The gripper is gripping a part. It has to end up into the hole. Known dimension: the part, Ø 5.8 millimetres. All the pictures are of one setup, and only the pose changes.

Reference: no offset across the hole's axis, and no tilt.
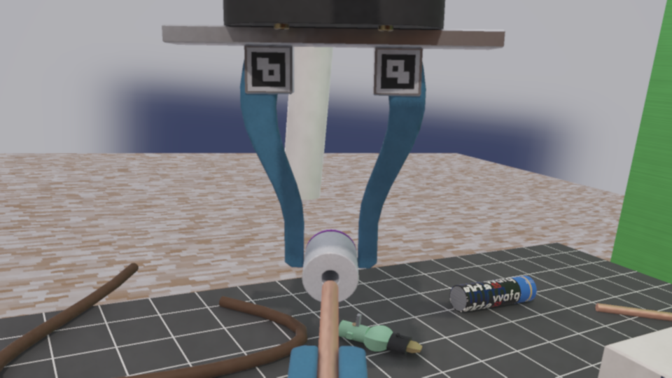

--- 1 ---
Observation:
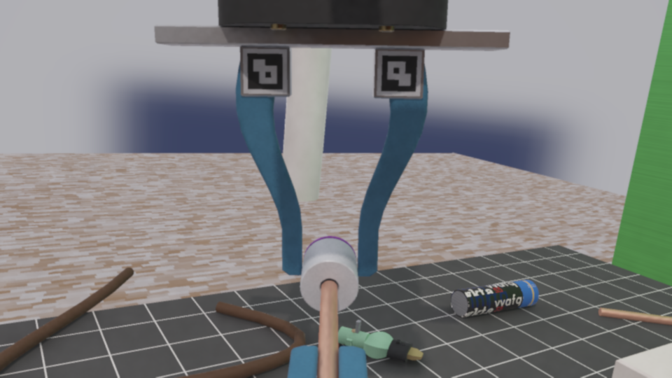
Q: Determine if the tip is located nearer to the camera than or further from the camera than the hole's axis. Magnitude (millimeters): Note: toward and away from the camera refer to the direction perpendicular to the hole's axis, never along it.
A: nearer, 0.1 mm
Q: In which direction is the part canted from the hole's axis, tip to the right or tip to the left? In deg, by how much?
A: 0°
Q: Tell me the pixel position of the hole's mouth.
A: (329, 287)
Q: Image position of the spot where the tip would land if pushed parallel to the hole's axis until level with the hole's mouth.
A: (329, 287)
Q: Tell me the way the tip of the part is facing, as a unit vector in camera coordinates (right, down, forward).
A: [-0.01, -0.31, 0.95]

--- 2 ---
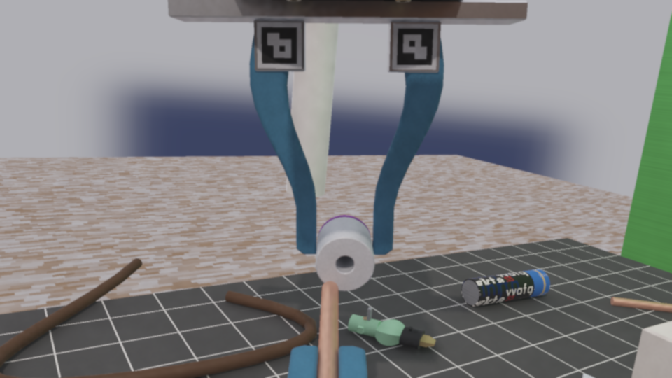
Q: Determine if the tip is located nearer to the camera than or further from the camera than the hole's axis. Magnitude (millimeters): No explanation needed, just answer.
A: further, 9.0 mm
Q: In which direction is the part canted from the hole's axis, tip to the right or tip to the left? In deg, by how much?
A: 0°
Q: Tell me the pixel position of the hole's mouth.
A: (345, 264)
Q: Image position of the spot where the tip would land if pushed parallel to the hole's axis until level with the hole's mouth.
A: (330, 287)
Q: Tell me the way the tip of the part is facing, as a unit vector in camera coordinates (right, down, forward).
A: [0.00, -0.30, 0.95]

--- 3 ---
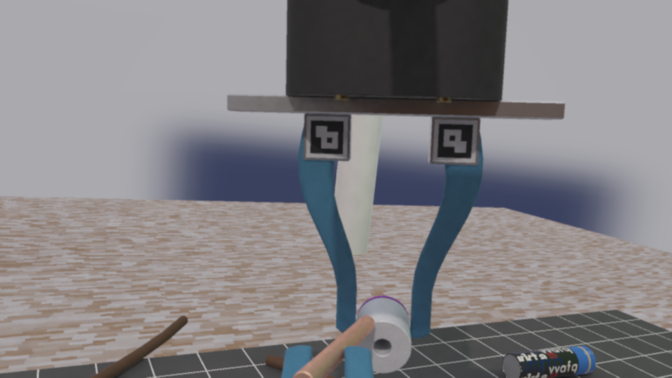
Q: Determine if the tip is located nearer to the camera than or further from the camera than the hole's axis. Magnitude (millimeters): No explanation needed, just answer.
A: nearer, 9.6 mm
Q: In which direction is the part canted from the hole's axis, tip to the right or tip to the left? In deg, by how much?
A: right, 12°
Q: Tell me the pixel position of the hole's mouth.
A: (382, 347)
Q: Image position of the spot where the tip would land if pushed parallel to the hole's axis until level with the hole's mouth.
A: (367, 322)
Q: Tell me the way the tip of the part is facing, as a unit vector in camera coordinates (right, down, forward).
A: [0.28, 0.01, 0.96]
